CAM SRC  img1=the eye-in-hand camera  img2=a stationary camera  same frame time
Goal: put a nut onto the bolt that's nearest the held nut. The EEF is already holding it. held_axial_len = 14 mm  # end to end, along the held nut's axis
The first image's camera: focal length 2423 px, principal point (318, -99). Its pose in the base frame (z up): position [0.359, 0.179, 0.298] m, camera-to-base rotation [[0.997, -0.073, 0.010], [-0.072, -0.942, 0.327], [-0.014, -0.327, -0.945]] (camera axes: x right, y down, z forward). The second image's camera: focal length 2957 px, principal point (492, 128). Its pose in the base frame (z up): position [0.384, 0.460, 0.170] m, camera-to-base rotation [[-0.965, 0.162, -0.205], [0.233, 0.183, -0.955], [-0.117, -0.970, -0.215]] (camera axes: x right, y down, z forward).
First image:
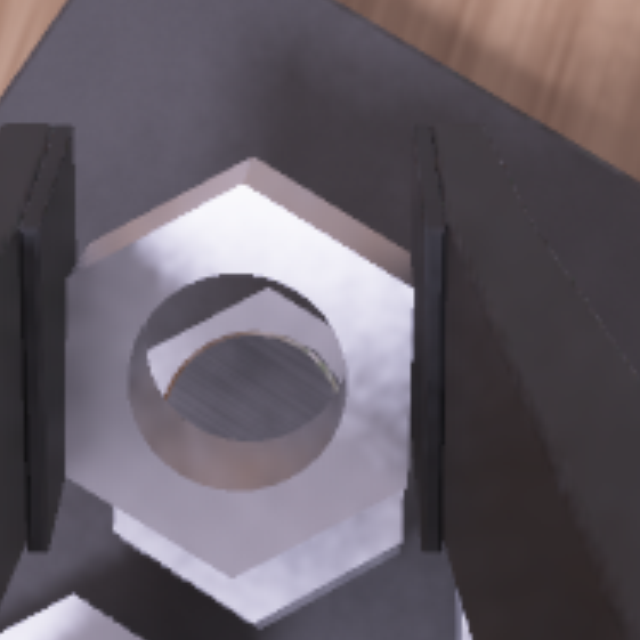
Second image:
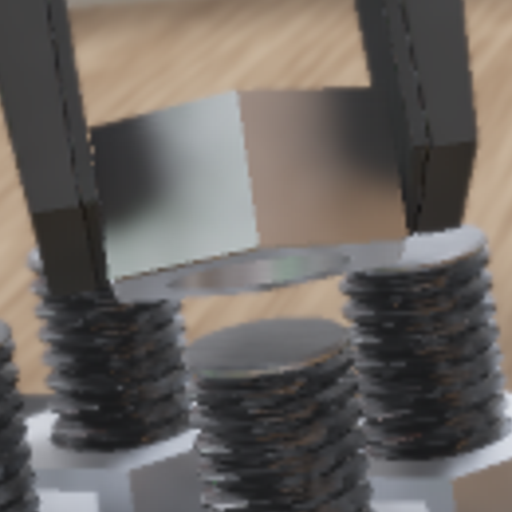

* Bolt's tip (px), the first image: (252, 423)
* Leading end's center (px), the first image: (248, 340)
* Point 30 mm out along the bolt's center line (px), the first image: (235, 371)
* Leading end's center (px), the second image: (260, 272)
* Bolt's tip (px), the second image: (265, 340)
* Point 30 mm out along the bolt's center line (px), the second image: (220, 14)
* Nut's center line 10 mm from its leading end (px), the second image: (244, 161)
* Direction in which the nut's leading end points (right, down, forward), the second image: [0.15, 0.97, -0.16]
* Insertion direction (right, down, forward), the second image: [0.12, 0.97, 0.21]
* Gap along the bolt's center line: 0.78 cm
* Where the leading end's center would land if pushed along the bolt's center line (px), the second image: (271, 357)
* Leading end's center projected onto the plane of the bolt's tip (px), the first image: (252, 355)

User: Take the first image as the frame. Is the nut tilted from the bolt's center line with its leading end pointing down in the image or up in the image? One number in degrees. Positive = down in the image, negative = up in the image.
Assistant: -21.9

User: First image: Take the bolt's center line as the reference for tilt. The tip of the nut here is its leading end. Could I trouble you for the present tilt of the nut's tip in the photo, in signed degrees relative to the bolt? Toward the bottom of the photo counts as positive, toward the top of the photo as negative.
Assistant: -21.9°

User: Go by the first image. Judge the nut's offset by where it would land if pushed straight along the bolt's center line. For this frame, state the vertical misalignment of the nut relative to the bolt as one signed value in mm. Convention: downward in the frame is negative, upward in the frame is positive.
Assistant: +5.6 mm

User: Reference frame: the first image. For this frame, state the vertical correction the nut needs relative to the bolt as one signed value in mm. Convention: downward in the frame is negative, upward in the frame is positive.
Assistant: -5.6 mm

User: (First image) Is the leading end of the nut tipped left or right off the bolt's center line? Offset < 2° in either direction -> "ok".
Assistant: ok

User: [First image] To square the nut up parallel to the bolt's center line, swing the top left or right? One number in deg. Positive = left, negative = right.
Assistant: -0.9
